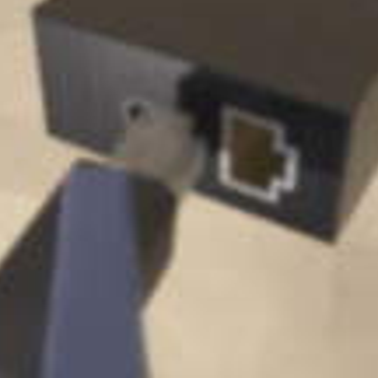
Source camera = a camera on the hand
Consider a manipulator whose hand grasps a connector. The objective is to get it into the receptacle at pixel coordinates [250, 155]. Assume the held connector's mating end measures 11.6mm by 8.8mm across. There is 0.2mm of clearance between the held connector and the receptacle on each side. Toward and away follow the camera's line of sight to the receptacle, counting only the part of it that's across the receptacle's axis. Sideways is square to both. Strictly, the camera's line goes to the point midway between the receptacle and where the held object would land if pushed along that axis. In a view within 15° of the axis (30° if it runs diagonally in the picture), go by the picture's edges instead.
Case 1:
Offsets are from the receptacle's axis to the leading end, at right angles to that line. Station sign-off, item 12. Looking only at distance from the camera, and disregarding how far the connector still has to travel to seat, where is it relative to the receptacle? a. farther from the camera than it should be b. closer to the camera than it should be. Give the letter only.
a
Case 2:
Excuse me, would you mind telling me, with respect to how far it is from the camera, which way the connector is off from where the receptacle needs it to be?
Too far from the camera
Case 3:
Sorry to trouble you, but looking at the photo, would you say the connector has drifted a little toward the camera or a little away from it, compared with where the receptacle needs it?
away
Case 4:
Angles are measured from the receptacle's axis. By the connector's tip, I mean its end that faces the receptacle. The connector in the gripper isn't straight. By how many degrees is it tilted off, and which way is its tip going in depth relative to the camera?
6.4°, tip away from the camera
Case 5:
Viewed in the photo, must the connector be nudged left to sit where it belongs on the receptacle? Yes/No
No
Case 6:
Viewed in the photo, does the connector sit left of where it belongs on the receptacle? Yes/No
Yes
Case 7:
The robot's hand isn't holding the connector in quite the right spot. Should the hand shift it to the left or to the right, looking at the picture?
It should shift it to the right.
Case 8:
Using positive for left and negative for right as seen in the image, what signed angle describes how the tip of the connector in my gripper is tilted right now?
7.1°
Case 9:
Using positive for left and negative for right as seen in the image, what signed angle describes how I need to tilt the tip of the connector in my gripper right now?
-7.1°
